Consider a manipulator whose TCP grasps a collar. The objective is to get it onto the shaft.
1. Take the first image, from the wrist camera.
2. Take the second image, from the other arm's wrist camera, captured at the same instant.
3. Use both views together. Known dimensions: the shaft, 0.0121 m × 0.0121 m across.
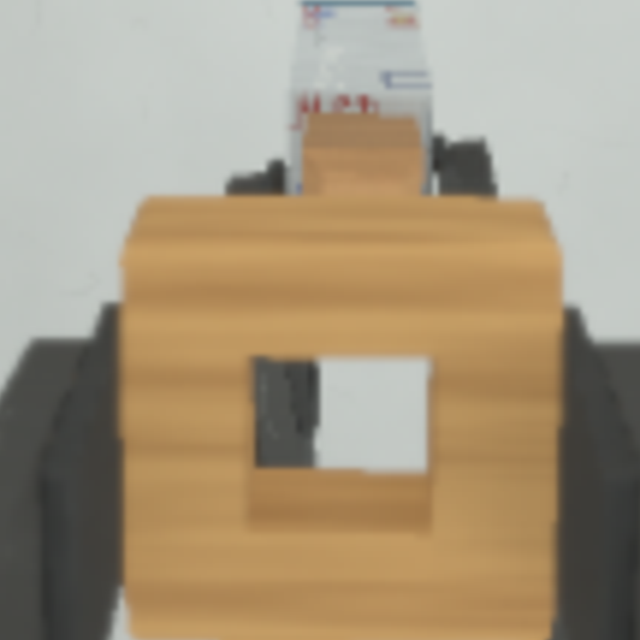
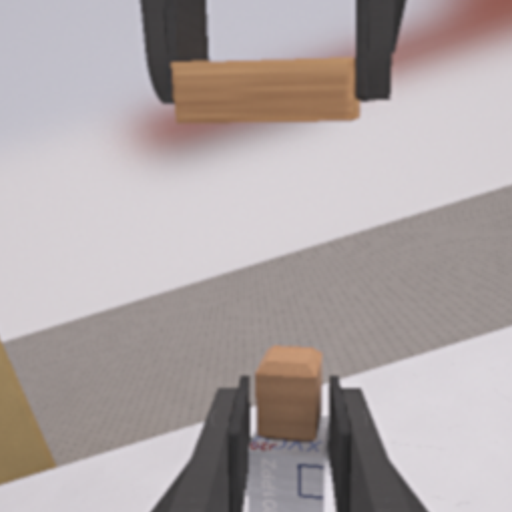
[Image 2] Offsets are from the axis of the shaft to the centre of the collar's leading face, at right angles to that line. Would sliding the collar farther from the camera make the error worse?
Yes
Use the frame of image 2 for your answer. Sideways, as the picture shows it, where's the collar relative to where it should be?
Too far left
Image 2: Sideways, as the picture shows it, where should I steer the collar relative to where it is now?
Further right
